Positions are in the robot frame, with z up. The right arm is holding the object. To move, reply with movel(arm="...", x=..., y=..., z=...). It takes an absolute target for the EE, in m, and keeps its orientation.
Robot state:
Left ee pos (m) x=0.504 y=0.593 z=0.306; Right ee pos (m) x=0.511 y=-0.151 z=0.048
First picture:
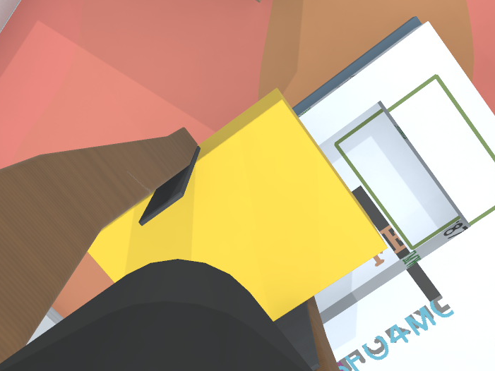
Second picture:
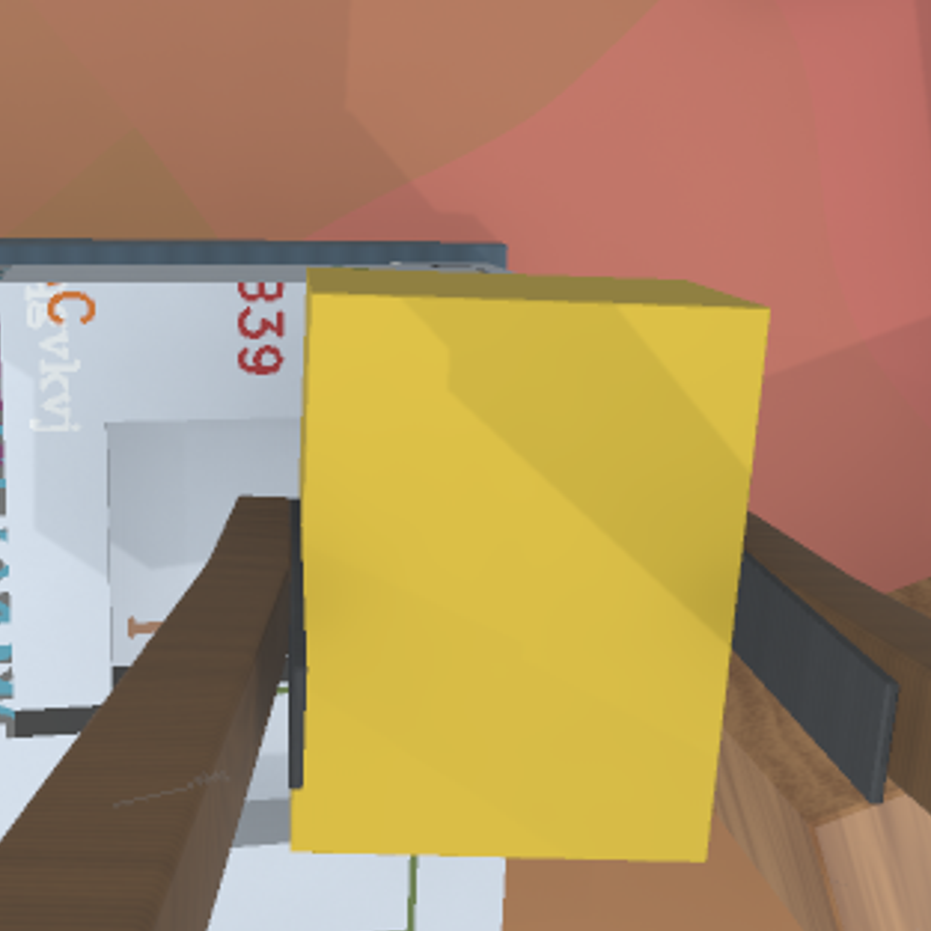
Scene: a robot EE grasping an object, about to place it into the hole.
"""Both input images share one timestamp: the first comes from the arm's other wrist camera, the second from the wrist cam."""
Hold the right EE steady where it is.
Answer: movel(arm="right", x=0.511, y=-0.151, z=0.048)
